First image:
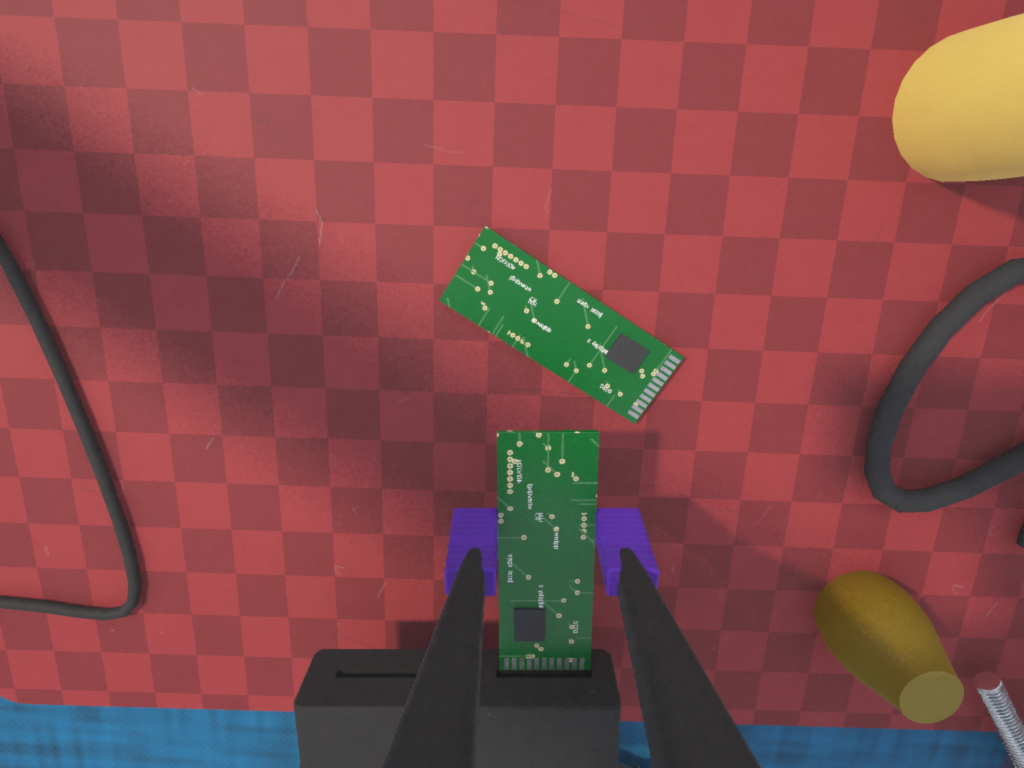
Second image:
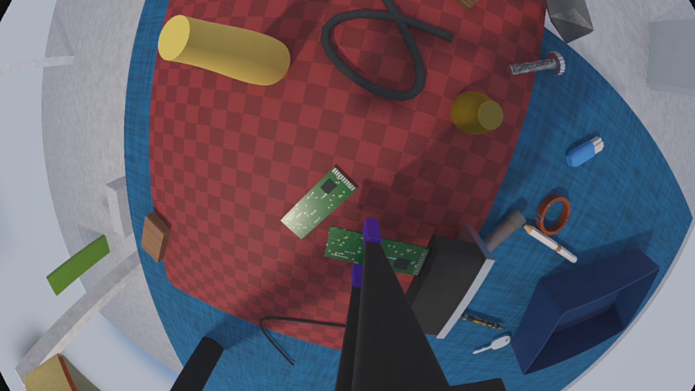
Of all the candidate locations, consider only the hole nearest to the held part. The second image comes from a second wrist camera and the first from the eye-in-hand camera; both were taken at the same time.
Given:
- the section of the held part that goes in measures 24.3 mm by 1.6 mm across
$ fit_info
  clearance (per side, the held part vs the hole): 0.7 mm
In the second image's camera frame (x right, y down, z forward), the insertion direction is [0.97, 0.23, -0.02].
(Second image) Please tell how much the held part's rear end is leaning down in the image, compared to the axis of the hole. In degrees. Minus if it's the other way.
0
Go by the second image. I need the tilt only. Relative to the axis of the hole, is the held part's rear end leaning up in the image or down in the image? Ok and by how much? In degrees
0°
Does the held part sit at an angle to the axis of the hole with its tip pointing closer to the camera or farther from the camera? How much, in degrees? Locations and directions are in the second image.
0°
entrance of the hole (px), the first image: (544,673)
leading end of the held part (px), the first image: (544,668)
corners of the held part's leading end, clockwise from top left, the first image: (499,666), (589,666), (590,670), (499,670)
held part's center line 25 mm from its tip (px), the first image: (545,587)
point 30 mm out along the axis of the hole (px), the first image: (546,575)
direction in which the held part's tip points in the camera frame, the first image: [0.00, 0.96, 0.28]
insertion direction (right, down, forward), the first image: [0.00, 0.96, 0.28]
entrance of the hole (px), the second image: (425,262)
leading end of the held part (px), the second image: (423,262)
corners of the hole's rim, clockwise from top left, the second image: (431,246), (432,249), (419,277), (418,275)
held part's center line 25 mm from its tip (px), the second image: (389,255)
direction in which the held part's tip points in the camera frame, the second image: [0.97, 0.23, -0.02]
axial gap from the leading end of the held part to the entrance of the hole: 1.5 mm
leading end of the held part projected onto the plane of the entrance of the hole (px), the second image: (425,262)
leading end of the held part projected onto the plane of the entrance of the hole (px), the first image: (544,673)
